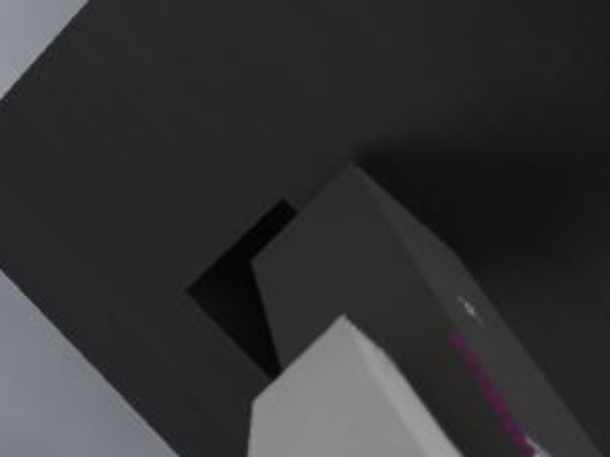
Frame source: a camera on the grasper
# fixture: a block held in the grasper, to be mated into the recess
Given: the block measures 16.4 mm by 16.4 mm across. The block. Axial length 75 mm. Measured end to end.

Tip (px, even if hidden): (350, 254)
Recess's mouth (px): (283, 296)
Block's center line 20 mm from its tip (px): (381, 315)
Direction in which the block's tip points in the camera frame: [0.10, -0.29, 0.95]
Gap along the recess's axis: 4.3 mm
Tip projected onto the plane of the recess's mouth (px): (355, 245)

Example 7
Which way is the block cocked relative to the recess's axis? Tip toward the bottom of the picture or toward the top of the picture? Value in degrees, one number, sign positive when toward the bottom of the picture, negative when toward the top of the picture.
-4

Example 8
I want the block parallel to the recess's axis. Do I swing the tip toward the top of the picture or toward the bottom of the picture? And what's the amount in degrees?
4° down

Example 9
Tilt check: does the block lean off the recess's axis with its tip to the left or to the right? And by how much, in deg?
17° left

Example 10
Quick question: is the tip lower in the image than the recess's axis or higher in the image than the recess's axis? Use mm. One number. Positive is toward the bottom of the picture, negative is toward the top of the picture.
-7.2
